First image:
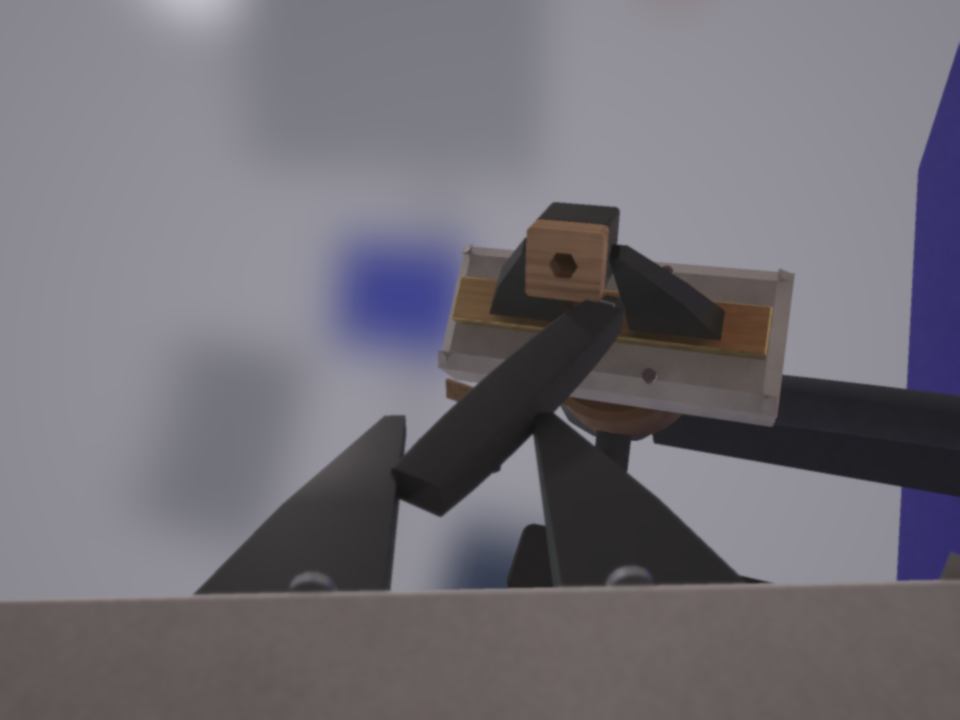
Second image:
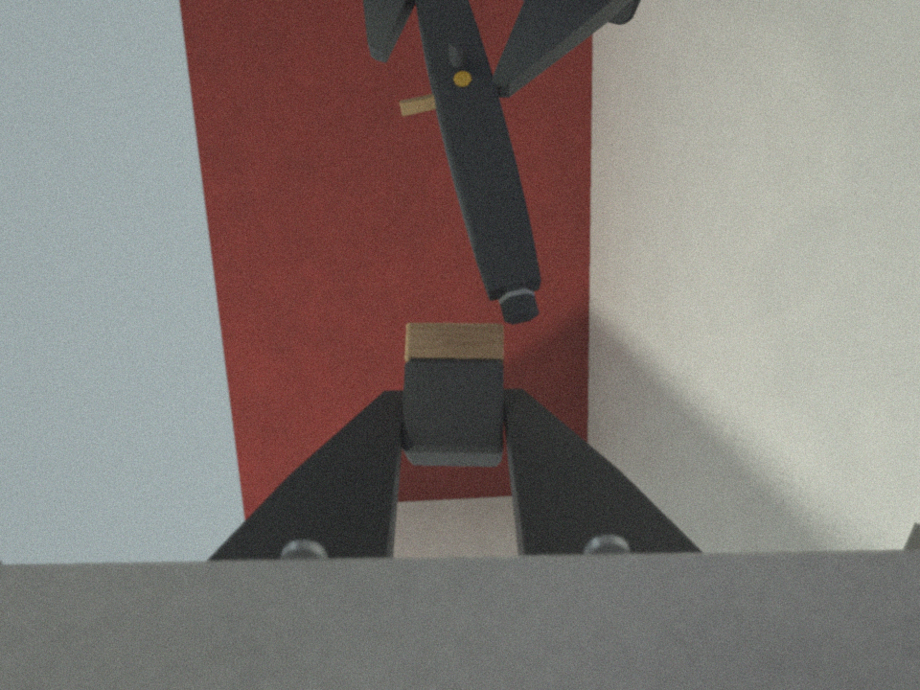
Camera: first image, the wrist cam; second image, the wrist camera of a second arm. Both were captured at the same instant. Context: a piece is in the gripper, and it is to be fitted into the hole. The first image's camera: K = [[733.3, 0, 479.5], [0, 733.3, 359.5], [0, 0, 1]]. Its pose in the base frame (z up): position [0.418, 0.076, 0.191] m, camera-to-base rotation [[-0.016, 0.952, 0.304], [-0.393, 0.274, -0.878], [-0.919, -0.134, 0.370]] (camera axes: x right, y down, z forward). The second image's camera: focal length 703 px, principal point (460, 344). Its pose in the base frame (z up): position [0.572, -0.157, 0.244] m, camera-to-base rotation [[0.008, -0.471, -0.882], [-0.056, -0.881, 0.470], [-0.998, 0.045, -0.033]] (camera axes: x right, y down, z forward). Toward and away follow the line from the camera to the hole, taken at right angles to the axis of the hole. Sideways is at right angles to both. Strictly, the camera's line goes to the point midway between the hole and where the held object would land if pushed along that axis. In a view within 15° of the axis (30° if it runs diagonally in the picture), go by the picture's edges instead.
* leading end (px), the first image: (612, 306)
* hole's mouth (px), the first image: (563, 265)
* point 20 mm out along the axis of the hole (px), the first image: (542, 296)
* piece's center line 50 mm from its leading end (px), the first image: (504, 409)
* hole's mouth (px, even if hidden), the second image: (456, 338)
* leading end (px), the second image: (522, 318)
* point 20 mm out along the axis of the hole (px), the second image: (458, 246)
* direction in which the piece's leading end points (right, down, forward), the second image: [0.22, 0.94, -0.27]
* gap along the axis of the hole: 0.11 cm
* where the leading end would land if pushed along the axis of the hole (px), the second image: (522, 324)
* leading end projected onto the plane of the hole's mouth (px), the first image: (613, 305)
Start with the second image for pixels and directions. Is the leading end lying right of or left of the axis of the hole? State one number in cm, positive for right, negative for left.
1.26
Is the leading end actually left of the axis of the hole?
no
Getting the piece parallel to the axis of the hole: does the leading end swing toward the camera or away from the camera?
toward
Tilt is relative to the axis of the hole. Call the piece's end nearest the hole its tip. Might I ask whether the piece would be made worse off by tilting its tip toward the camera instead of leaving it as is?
No
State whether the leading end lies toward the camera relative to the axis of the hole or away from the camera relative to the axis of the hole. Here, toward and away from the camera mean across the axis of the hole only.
toward
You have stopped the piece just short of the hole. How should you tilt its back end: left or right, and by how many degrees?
Right, 14°
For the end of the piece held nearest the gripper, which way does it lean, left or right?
left
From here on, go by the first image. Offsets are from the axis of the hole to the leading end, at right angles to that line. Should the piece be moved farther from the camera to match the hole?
No
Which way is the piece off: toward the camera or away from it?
Away from the camera, 2.7 mm.
